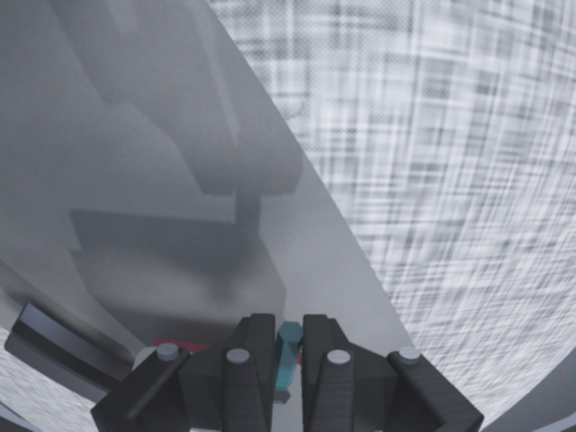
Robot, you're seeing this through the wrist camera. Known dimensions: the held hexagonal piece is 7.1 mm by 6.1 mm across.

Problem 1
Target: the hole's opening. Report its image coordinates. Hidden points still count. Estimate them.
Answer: [279, 394]
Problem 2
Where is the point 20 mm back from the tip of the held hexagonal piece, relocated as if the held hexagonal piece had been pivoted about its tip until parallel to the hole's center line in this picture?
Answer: [286, 352]
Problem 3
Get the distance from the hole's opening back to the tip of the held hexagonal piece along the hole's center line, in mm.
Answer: 11.0 mm
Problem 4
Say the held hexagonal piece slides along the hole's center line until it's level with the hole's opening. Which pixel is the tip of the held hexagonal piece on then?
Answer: [278, 394]
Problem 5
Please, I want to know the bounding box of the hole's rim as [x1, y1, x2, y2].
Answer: [268, 385, 290, 403]
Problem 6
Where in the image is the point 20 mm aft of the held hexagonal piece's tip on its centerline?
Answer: [286, 352]
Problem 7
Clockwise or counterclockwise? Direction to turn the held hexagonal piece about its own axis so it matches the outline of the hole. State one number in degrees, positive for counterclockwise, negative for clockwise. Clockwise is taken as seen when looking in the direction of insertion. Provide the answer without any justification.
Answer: 0
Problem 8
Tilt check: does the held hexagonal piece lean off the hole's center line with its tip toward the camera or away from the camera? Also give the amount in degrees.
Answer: 0°
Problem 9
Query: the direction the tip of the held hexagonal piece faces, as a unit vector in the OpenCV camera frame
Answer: [-0.10, 0.80, 0.59]
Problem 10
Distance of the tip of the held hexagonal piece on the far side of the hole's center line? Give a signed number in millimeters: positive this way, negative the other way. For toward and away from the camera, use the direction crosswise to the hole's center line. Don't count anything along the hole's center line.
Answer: 0.0
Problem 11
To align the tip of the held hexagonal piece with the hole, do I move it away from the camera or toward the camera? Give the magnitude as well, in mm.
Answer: 0.0 mm
